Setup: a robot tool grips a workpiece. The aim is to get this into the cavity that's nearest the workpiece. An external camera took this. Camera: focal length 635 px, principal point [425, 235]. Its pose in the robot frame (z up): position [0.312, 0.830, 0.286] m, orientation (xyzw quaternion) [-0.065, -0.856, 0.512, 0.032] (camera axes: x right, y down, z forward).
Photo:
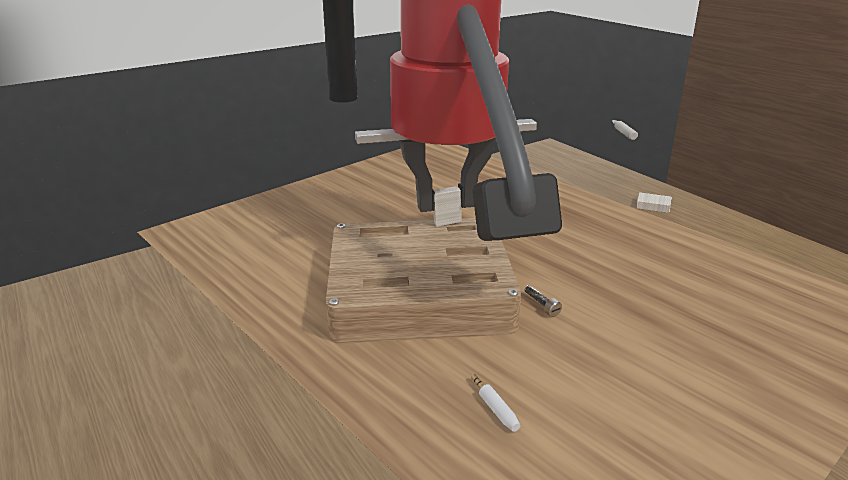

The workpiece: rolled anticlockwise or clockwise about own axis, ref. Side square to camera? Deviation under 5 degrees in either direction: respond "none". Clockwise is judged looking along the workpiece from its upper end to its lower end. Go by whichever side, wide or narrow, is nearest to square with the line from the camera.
anticlockwise

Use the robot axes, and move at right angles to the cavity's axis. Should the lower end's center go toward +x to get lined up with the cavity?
no

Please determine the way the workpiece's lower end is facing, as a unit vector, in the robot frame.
[-0.06, -0.04, -1.00]

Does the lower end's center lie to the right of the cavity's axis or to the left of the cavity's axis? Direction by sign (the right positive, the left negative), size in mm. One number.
-10.1

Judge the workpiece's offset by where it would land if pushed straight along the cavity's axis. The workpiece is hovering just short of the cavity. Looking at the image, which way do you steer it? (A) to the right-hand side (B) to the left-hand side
A

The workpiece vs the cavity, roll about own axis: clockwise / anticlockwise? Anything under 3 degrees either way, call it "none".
anticlockwise

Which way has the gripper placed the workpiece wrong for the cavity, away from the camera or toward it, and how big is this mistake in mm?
Away from the camera, 6.4 mm.

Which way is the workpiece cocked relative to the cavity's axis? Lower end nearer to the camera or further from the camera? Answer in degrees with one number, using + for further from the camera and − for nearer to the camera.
3

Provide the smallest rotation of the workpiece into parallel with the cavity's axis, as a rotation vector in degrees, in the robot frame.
[2, -4, 0]

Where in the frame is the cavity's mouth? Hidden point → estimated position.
[461, 227]

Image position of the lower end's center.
[447, 222]

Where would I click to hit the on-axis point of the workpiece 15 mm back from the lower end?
[446, 205]

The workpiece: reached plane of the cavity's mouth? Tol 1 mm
yes

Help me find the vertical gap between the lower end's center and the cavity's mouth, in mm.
0.8

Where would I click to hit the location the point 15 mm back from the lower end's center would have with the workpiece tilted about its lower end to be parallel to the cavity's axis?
[448, 205]

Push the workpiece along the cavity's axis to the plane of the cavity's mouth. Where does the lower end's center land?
[447, 223]

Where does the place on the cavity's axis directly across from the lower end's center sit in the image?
[461, 226]
